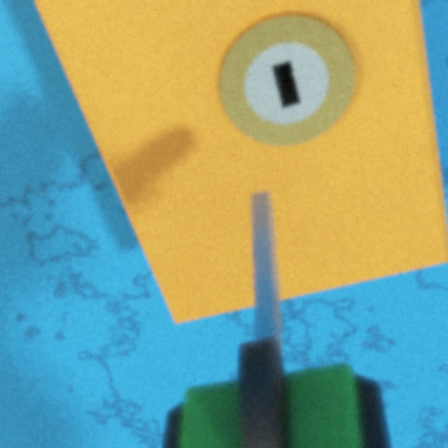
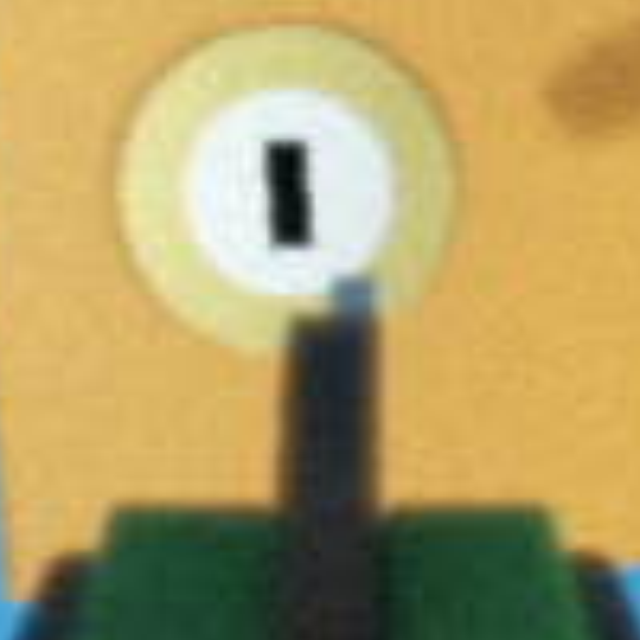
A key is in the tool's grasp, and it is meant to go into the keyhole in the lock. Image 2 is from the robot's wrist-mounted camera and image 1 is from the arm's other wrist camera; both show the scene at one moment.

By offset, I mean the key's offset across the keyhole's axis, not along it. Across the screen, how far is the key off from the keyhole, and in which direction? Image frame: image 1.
3.5 mm to the left
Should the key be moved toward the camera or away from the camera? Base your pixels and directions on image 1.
toward the camera
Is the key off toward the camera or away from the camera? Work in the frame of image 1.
away from the camera
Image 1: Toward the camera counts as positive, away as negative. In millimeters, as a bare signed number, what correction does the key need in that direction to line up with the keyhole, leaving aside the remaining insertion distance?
1.3
